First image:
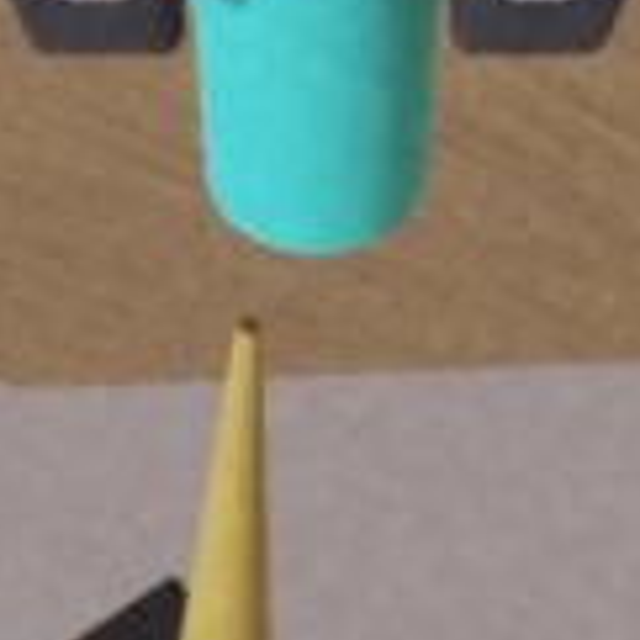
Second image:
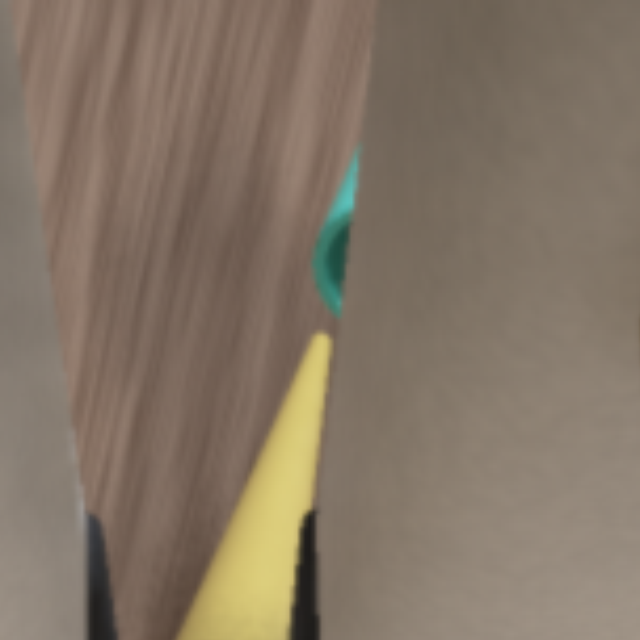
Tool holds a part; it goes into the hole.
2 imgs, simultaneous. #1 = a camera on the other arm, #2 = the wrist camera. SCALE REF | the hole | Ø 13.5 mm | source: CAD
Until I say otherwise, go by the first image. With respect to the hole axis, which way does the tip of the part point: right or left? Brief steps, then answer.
Tip at (249, 325)
30 mm back along its center line: (234, 542)
If it were straight, that would be at (258, 504)
The difference has a component of 24.5 px left
At about 10.58 px/mm, that's 24.5 / 10.58 = 2.3 mm
Its tail end leans asin(2.3 / 30) = 4° that way, so its tip points right
=> Right
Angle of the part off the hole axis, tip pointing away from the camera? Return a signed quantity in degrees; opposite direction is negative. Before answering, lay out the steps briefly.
Tip at (249, 325)
30 mm back along its center line: (234, 542)
If it were straight, that would be at (258, 504)
The difference has a component of 39.6 px toward the camera
At about 9.36 px/mm, that's 39.6 / 9.36 = 4.2 mm
Its tail end leans asin(4.2 / 30) = 8° that way, so its tip points away from the camera
=> 8
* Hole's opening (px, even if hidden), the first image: (317, 167)
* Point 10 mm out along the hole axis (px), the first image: (317, 248)
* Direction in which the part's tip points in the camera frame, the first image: [0.07, -0.70, -0.71]
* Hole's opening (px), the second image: (384, 273)
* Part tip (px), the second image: (320, 343)
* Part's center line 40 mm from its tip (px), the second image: (253, 586)
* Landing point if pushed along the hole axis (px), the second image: (369, 225)
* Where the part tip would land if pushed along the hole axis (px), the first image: (241, 168)
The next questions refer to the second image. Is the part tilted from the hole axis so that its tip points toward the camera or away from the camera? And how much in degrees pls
Away, 8 degrees
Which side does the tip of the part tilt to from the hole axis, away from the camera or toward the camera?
Away
